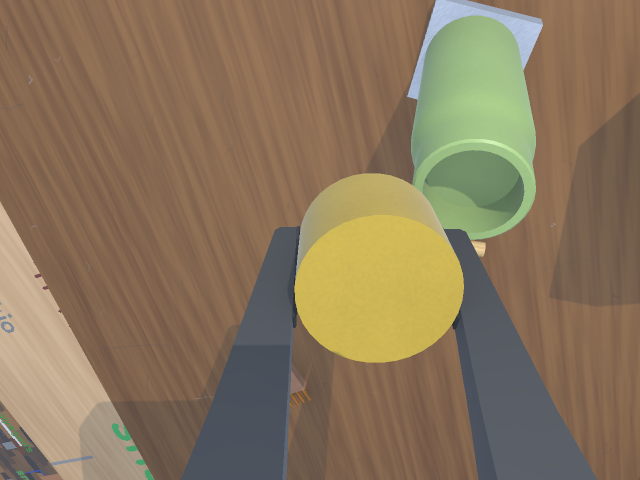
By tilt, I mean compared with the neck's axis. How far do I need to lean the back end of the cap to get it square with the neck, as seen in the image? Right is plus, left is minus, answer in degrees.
-11°
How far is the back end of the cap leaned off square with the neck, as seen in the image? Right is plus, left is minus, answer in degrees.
11°
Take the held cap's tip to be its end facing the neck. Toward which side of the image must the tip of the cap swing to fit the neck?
Right
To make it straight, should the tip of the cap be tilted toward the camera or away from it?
The tip should be tilted 14° toward the camera.
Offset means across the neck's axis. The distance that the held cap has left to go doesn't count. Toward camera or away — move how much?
7.3 mm toward the camera.
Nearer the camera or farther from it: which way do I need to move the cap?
Nearer the camera.
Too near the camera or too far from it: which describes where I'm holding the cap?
Too far from it.
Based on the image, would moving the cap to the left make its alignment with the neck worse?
Yes
